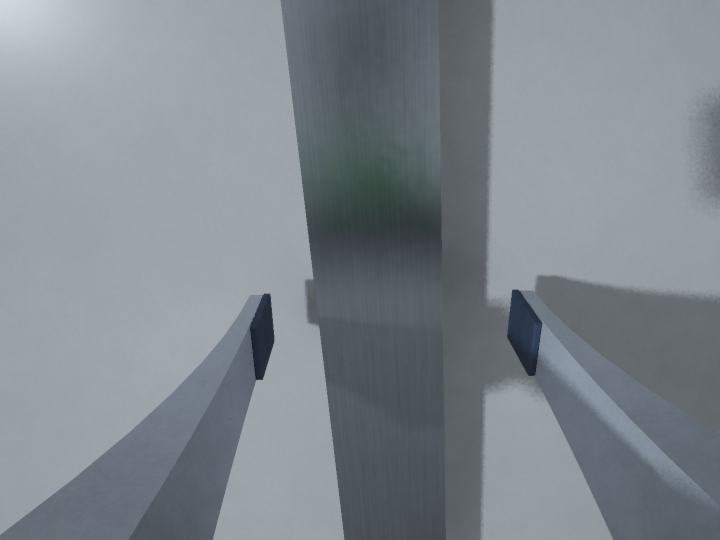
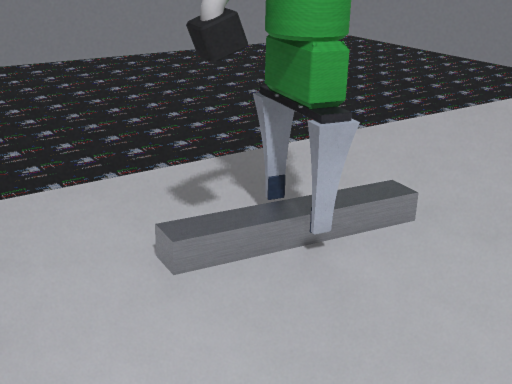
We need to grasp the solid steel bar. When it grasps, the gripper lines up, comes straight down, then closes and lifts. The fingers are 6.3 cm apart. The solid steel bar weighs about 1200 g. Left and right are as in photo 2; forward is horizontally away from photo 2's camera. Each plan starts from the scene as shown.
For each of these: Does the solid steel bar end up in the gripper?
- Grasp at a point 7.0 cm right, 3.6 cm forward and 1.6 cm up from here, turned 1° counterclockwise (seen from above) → No
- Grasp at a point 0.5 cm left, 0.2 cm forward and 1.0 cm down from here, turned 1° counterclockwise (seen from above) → Yes
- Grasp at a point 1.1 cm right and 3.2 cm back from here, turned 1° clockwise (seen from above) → No
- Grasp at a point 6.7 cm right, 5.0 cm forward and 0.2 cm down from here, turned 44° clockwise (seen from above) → No
